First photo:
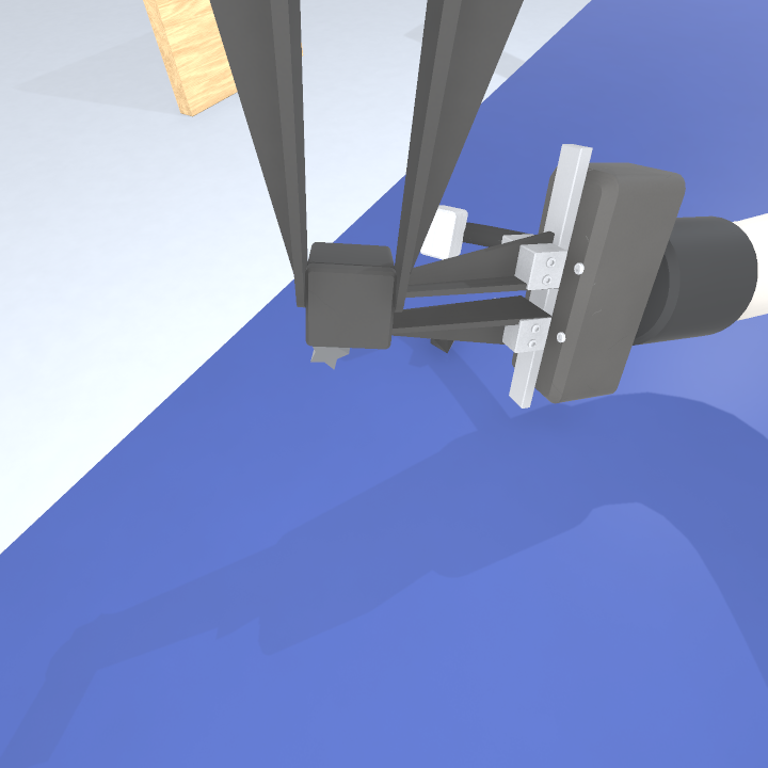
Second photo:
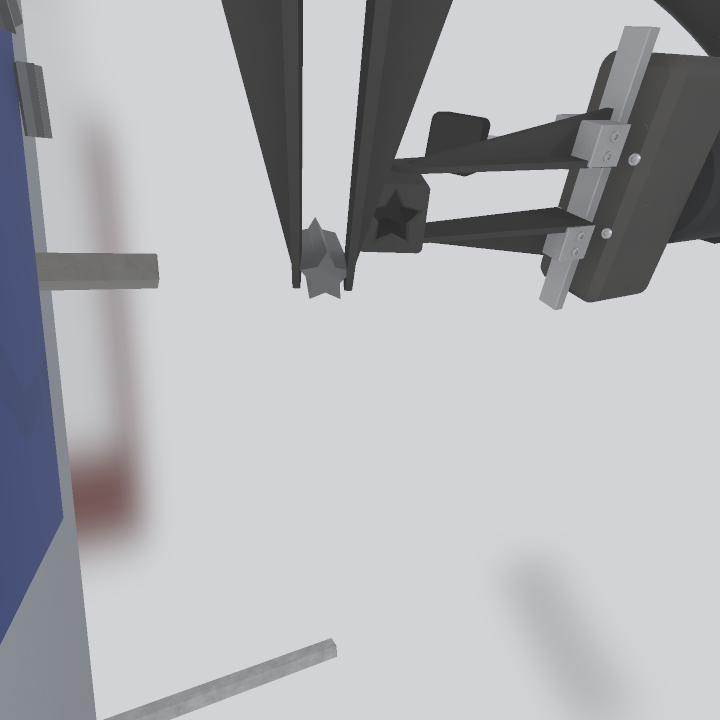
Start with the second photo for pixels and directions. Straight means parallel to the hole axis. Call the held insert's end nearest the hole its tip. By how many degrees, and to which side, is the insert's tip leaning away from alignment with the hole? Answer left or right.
6 degrees, left
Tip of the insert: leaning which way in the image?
Left
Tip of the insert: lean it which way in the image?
Right
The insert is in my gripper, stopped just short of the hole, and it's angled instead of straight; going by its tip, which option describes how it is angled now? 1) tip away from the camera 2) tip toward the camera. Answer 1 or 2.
1
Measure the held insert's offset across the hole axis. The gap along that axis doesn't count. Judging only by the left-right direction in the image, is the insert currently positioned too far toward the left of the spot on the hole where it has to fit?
Yes
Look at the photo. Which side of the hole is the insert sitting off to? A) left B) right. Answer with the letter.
A
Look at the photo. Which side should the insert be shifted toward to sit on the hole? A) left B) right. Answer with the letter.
B
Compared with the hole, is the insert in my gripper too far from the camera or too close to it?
It's too far from the camera.
